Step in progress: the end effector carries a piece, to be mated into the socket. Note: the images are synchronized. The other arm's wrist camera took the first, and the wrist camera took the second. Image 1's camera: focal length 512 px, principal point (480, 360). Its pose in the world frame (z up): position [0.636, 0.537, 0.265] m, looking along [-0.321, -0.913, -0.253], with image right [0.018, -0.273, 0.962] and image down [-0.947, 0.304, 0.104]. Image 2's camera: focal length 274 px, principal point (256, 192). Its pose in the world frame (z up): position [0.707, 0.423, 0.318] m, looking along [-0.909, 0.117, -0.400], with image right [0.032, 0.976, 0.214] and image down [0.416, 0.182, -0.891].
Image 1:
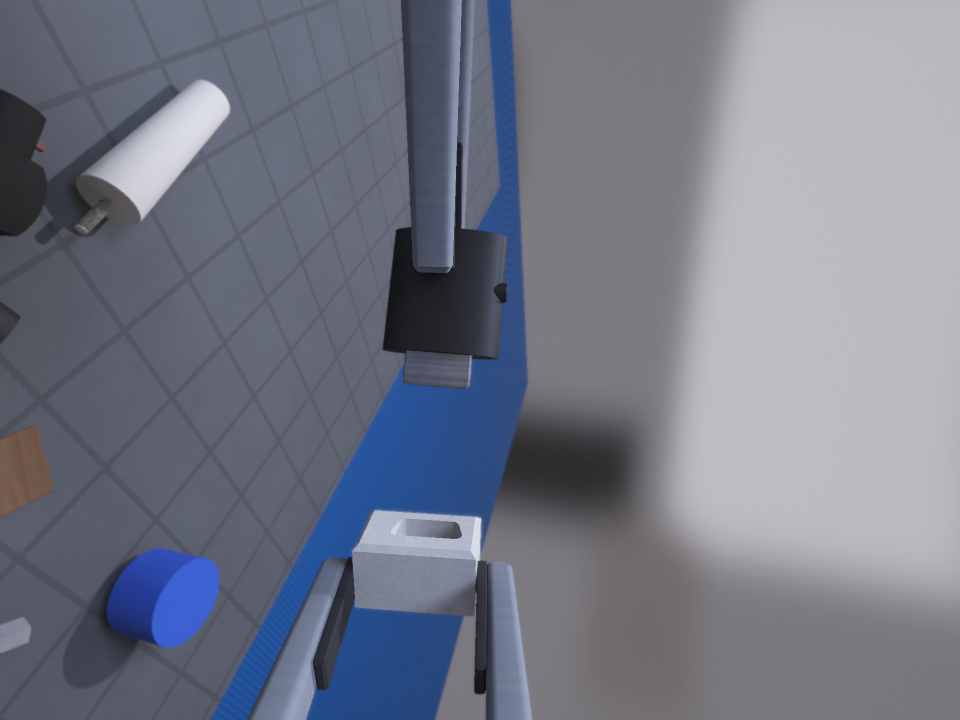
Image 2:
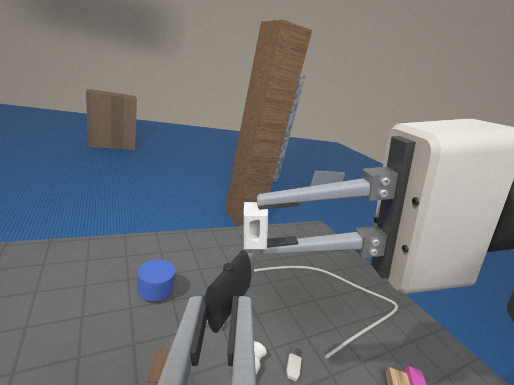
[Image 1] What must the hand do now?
Tilt the piece's rear end 6° left and 25° towards the camera, pivoting on its tip. Shift the piece 2 mm left and 2 mm towards the camera. Then guide it straight in.
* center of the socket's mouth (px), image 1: (427, 528)
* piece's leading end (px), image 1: (436, 386)
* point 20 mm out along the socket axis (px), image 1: (427, 448)
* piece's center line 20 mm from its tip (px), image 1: (445, 294)
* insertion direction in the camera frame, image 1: [-0.03, 0.96, 0.29]
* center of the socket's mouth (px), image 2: (254, 230)
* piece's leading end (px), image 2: (250, 263)
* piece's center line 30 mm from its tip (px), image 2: (218, 304)
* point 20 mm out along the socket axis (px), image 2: (254, 250)
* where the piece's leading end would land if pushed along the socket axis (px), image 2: (251, 228)
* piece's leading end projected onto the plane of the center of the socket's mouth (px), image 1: (436, 523)
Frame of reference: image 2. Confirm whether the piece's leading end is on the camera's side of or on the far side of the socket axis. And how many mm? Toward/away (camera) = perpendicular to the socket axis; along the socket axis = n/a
camera's side, 2 mm
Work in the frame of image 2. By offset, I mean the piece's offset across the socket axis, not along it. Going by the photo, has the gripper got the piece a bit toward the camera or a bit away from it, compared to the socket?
A bit toward the camera, 2 mm.
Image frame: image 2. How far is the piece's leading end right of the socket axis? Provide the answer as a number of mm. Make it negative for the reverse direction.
-2
